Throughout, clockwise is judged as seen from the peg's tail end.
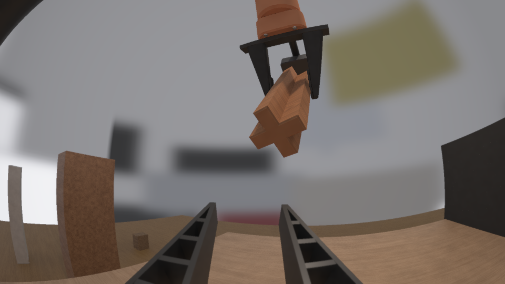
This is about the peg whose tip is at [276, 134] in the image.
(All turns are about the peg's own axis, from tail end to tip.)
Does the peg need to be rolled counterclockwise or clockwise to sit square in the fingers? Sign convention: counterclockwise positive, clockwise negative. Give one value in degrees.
18
